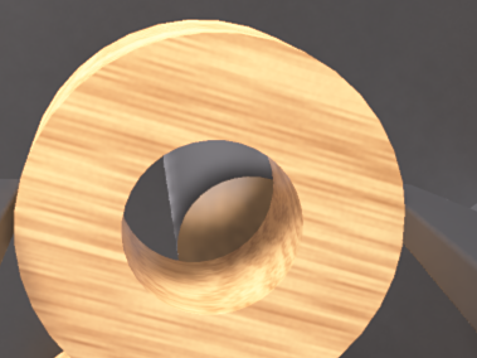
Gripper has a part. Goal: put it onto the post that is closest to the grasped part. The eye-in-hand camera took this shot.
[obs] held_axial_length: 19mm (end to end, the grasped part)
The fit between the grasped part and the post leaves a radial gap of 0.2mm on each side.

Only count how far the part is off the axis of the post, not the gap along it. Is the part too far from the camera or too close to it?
Too close to the camera, by 14 mm.

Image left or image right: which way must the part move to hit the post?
Image right

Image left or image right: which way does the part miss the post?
Image left

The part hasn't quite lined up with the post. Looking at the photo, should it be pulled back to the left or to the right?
It should be pulled back to the right.

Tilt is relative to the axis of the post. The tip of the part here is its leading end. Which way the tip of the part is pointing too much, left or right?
It points too much to the left.

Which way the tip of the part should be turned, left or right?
It should be turned to the right.
